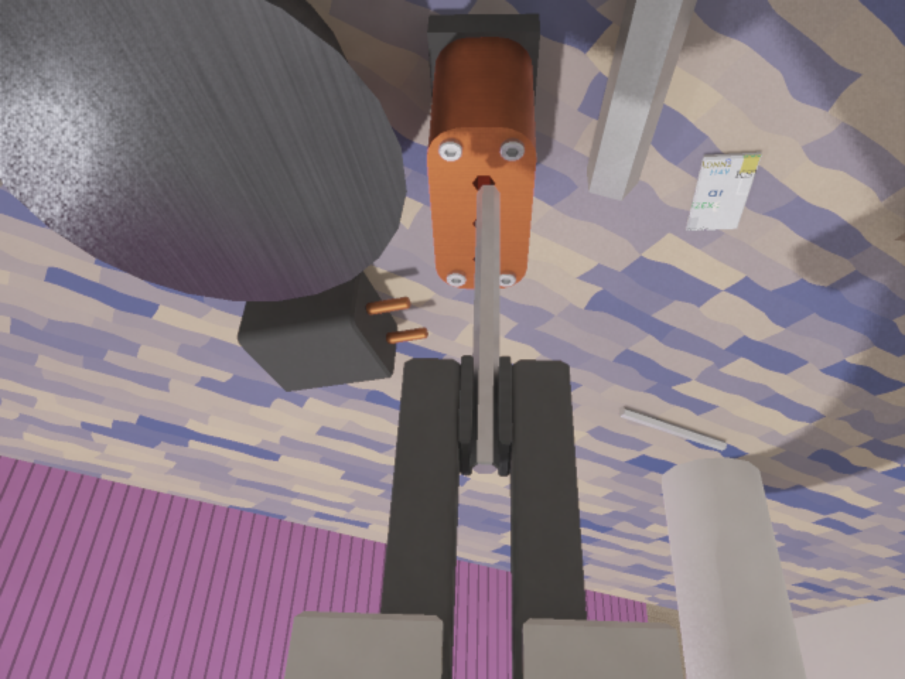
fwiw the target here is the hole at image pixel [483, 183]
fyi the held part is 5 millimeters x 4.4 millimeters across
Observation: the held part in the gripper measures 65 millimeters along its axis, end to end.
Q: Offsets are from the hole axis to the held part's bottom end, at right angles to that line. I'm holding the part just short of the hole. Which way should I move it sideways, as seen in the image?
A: Left.
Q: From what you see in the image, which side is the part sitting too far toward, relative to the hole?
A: The right
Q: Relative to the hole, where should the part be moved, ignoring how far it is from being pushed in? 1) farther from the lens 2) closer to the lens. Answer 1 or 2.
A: 1
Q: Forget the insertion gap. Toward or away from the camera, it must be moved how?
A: Away from the camera
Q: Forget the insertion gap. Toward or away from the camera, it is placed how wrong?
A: Too much toward the camera
